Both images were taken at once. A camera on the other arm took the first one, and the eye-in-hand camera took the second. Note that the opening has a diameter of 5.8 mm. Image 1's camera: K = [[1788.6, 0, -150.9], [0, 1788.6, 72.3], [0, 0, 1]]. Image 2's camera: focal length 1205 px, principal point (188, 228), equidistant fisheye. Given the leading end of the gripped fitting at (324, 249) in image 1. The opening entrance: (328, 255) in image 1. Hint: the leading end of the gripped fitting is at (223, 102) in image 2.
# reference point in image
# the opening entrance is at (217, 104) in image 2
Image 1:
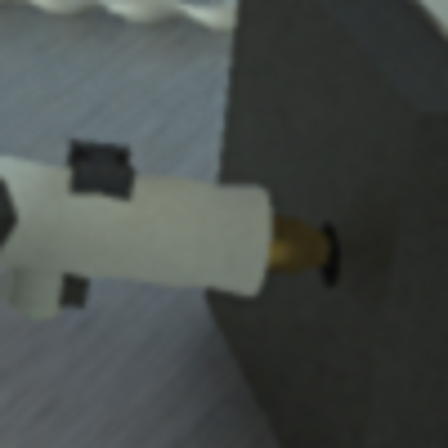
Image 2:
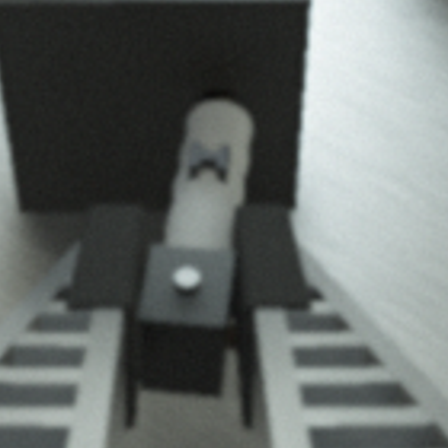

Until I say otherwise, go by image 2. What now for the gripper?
Tilt the gripped fitting's back end 7° right and 6° away from the camera, pivoting on its leading end. Shift the gripped fitting 0.9 mm left and 1.1 mm away from the camera. Then guide it straight in.
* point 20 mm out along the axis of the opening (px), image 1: (112, 261)
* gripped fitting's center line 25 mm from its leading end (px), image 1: (50, 217)
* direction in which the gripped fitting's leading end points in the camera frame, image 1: [0.99, 0.12, 0.01]
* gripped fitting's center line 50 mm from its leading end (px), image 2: (184, 338)
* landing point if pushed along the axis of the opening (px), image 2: (223, 99)
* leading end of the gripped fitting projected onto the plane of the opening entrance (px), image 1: (333, 249)
